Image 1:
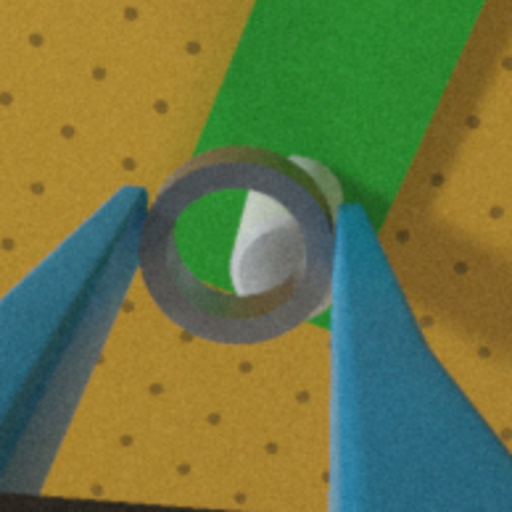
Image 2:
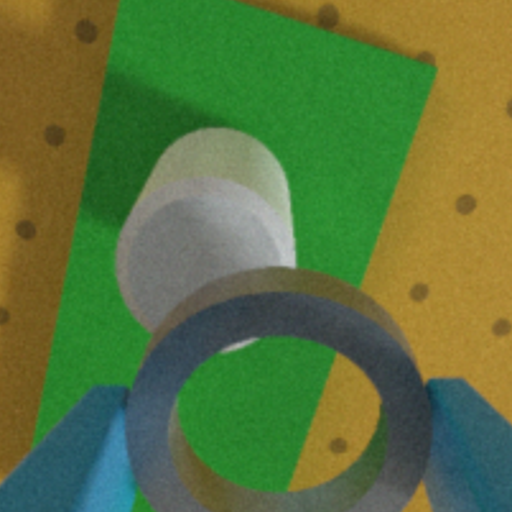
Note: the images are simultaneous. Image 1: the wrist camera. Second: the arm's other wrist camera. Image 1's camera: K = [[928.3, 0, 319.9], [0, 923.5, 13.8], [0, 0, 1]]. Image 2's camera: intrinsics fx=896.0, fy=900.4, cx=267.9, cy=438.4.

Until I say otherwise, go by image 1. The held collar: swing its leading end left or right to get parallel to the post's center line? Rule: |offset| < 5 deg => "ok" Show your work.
Leading end at (241, 233)
10 mm back along its center line: (236, 255)
If it were straight, that would be at (235, 255)
The difference has a component of 0.8 px right
At about 5.25 px/mm, that's 0.8 / 5.25 = 0.2 mm
Its tail end leans asin(0.2 / 10) = 1° that way, so its leading end points left
Answer: ok

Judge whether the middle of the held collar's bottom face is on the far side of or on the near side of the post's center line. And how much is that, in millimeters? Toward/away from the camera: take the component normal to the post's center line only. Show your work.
Image 1: leading end at (241, 233), post at (287, 273)
Image 2: leading end at (278, 404), post at (205, 273)
Let g be the gap along the axis, d the offset away from image 1's camera, and s the offset to the right in image 1
s ≈ -10.9 mm
In image 1 it looks -6.7 mm out along the axis: 0.44 g + 0.9 d + 0.05 s = -6.7
In image 2 it looks 14.6 mm out along the axis: 0.31 g - 0.94 d + 0.14 s = 14.6
Solving: g = 12.6 mm, d = -13.0 mm
Answer: 13.0 mm to the near side

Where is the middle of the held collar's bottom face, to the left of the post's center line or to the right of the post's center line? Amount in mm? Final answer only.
10.9 mm left
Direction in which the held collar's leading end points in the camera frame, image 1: [0.00, -0.18, 0.98]
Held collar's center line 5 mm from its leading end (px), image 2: (278, 421)
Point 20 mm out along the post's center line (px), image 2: (194, 326)
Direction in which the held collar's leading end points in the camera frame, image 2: [0.01, -0.47, 0.88]
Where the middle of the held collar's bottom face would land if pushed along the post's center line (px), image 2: (277, 366)
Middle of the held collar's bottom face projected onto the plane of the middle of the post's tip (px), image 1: (247, 209)
